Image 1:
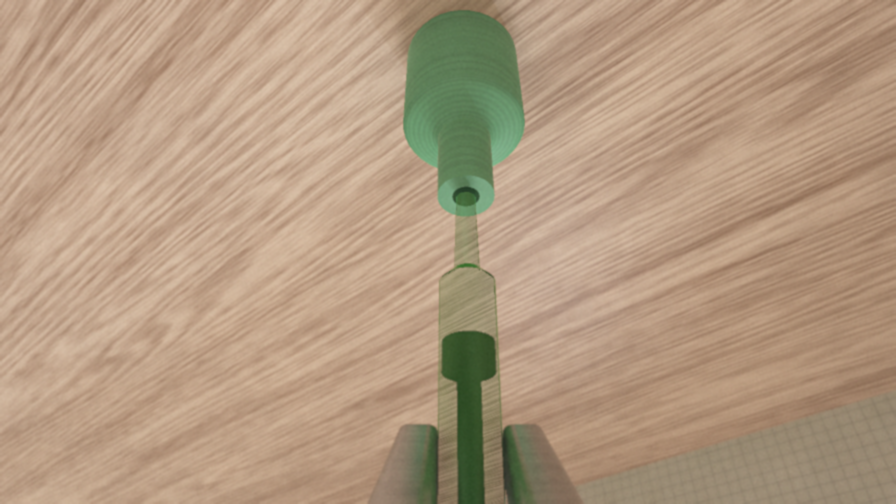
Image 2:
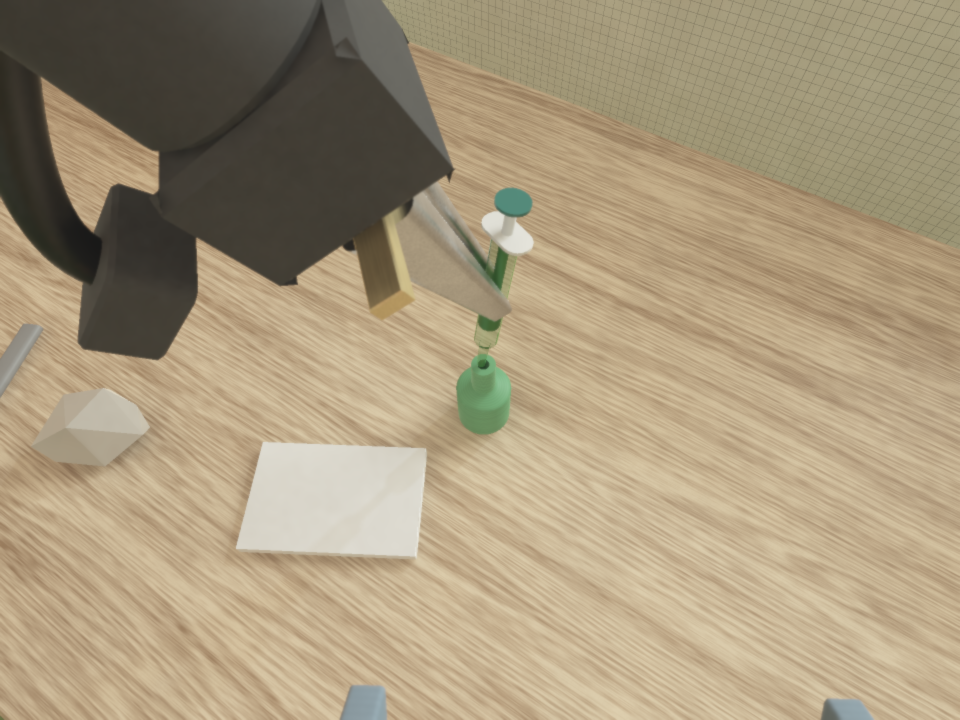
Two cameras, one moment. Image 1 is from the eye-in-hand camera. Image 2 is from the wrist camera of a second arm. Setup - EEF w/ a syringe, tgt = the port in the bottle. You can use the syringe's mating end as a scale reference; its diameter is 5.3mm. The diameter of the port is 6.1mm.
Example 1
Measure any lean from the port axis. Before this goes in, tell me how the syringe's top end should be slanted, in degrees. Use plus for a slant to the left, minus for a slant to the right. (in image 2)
+7°
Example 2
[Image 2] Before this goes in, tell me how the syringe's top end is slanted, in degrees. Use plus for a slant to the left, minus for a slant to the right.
-7°
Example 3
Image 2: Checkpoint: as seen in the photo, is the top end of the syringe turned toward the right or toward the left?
right
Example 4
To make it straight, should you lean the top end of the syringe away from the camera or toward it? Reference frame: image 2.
toward
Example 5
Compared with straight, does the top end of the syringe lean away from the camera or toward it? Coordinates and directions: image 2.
away
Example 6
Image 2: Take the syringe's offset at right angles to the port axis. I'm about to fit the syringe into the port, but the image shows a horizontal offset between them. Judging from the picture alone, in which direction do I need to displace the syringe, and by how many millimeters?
Right, 1.3 mm.
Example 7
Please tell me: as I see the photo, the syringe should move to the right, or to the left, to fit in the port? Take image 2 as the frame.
To the right
